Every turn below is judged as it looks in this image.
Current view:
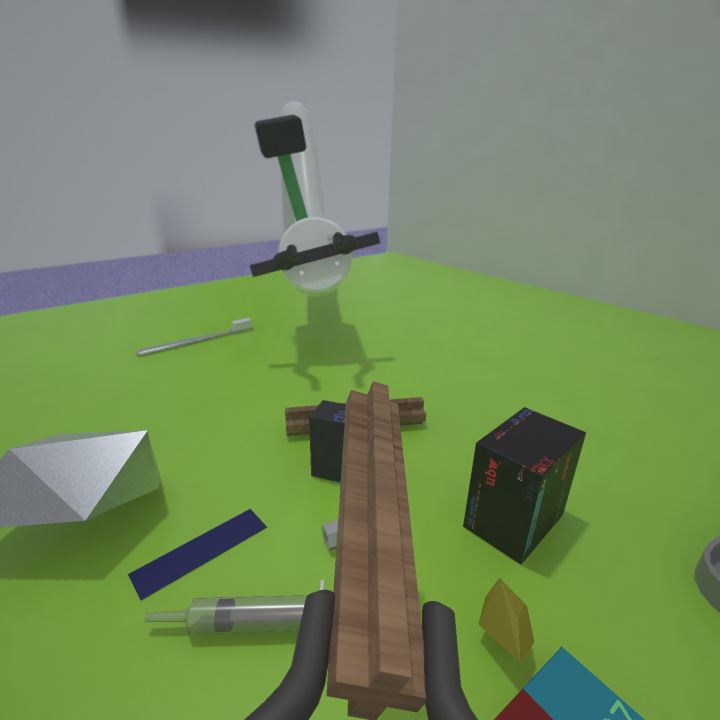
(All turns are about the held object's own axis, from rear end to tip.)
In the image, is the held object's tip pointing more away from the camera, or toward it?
Away
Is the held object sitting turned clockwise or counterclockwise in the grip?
Clockwise
